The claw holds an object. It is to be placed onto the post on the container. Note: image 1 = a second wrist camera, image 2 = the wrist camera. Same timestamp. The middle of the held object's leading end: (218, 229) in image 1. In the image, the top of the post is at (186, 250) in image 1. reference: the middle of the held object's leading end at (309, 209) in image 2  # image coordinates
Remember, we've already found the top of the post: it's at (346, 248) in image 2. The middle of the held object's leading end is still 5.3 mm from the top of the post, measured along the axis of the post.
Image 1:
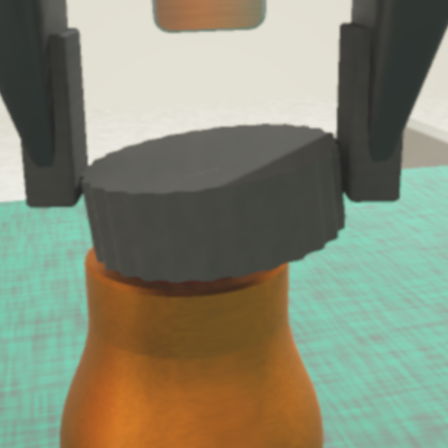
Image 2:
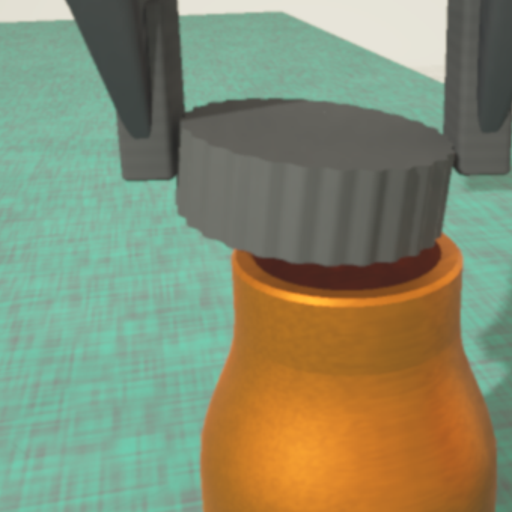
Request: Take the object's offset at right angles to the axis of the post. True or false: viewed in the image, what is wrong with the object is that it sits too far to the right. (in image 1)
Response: True
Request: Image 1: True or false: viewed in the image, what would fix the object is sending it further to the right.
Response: False
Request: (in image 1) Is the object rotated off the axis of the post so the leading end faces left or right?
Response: right
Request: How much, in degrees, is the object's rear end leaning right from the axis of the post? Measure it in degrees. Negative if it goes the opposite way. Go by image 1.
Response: -7
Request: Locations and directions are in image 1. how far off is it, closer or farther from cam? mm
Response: closer, 4.2 mm
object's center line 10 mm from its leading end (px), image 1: (211, 174)
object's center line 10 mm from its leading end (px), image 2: (315, 150)
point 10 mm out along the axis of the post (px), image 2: (345, 189)
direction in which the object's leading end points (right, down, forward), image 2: [-0.10, 0.96, 0.28]
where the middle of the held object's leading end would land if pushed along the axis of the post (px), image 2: (309, 239)
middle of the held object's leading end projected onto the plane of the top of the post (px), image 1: (219, 258)
